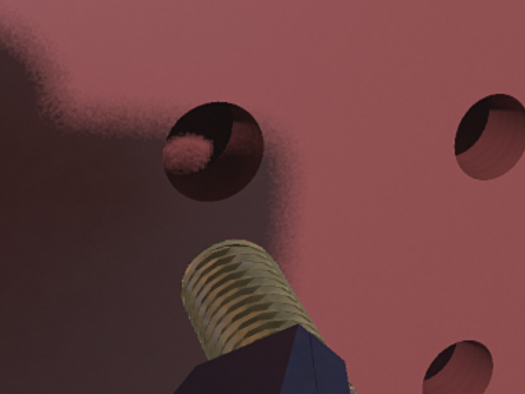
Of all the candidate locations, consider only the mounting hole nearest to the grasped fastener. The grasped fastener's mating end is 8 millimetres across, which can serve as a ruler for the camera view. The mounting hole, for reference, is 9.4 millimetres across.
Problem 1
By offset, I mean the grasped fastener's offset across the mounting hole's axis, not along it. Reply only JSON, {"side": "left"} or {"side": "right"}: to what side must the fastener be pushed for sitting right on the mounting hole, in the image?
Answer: {"side": "right"}
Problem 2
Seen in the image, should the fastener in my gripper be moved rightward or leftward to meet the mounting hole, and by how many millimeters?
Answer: Rightward, 4.0 mm
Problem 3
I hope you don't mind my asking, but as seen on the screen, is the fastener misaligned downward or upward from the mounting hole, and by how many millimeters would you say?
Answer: Downward, 6.2 mm
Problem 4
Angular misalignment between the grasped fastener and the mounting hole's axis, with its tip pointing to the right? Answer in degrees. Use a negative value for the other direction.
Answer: 7
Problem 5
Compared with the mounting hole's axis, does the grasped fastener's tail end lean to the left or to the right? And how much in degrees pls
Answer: 7° left
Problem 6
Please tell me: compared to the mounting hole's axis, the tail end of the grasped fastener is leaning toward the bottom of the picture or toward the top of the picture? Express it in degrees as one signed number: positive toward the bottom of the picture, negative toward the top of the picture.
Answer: 3
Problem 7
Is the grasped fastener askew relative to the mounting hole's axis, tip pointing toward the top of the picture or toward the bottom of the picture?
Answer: up
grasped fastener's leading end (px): [228, 281]
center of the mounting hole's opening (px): [214, 152]
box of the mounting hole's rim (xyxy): [163, 101, 263, 201]
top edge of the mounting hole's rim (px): [210, 102]
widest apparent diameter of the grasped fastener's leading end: 97 px
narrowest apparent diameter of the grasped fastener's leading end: 80 px
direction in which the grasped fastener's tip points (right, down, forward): [-0.41, -0.40, 0.82]
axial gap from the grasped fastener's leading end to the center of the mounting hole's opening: 12.4 mm
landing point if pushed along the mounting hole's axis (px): [177, 225]
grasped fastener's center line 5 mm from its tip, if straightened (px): [252, 307]
